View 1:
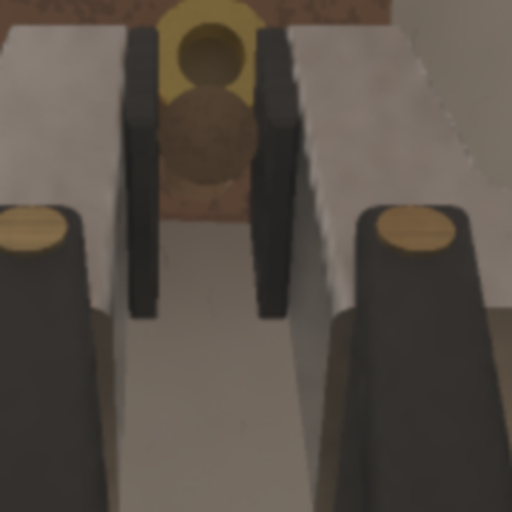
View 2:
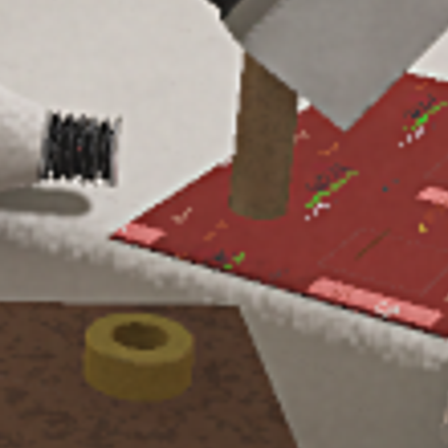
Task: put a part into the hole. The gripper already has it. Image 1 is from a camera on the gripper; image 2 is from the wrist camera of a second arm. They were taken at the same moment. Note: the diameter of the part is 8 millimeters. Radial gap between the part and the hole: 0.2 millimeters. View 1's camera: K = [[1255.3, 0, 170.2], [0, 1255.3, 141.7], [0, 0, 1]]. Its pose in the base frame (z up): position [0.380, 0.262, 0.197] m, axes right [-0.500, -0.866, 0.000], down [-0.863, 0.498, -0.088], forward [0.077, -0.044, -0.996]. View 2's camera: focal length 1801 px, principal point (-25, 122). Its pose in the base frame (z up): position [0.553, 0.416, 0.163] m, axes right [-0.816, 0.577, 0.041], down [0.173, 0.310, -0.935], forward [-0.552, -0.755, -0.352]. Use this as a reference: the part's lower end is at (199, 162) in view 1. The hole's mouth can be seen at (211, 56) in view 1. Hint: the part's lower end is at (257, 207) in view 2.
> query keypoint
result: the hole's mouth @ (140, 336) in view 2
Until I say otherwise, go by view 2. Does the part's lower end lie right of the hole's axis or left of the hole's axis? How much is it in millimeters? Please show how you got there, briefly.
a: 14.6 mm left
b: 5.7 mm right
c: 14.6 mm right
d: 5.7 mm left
Bottom at (257, 207), hole at (140, 336)
Gap along the axis ≈ 20.6 mm
Pushed straight in, it lands at (243, 341)
Its miss has a component of 103.5 px right
Scale that way ≈ 7.11 px/mm
Offset = 103.5 / 7.11 = 14.6 mm
=> c

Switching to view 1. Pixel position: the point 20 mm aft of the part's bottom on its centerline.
(204, 146)

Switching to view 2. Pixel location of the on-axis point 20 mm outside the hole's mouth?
(150, 206)

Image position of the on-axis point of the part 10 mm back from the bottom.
(264, 140)

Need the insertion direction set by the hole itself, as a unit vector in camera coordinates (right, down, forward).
[-0.04, 0.93, 0.35]

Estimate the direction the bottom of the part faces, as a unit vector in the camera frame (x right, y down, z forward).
[-0.04, 0.93, 0.35]

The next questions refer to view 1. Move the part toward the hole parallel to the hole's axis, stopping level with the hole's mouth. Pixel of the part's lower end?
(195, 175)
